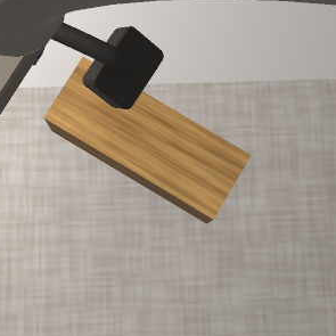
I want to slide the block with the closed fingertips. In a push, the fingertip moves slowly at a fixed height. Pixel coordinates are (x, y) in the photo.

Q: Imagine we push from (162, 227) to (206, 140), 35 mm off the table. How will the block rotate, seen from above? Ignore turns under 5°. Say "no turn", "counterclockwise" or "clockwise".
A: counterclockwise
